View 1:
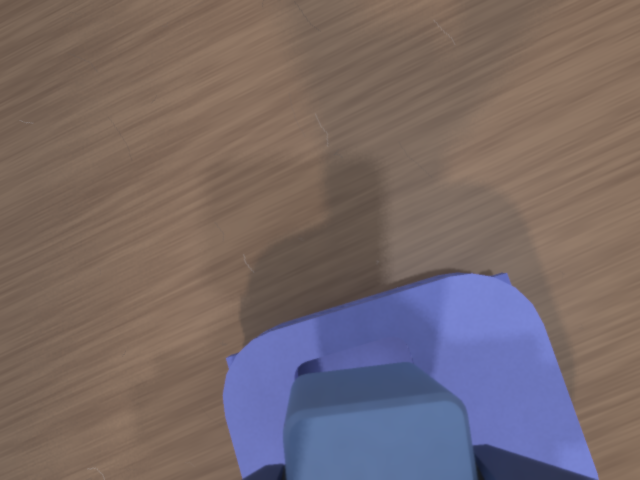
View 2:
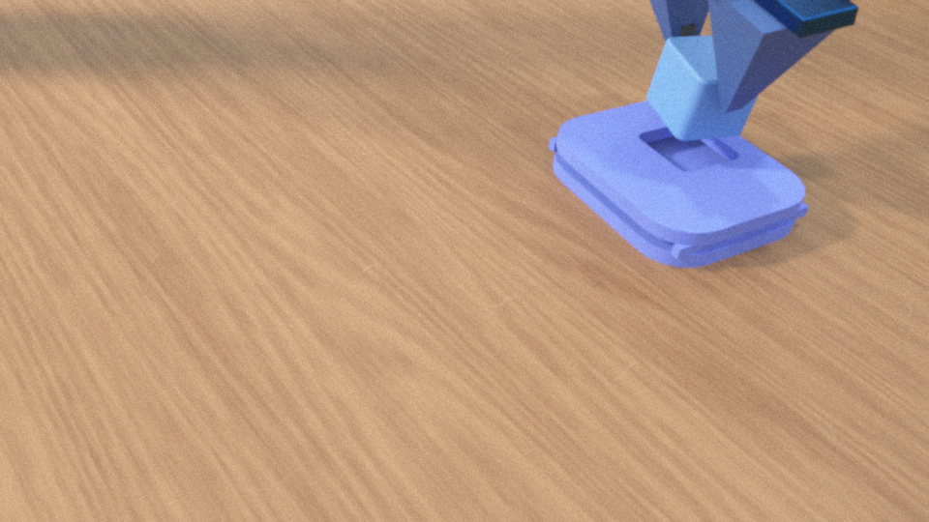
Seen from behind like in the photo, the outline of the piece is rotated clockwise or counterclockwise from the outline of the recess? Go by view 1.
clockwise

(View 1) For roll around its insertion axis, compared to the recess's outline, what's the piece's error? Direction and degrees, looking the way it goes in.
Clockwise 10.8°

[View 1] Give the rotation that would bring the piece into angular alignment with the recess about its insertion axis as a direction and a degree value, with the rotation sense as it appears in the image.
anticlockwise 10.8 deg

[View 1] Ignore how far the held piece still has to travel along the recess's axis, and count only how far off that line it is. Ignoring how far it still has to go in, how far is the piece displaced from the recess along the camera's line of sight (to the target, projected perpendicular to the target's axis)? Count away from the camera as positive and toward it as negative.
+1 mm

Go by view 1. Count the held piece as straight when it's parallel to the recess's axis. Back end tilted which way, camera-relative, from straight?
Toward the camera.

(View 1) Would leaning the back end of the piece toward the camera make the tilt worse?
Yes

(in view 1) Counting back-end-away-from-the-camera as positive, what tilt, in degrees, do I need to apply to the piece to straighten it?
2.6 degrees

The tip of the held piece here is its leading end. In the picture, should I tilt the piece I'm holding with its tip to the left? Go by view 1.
No
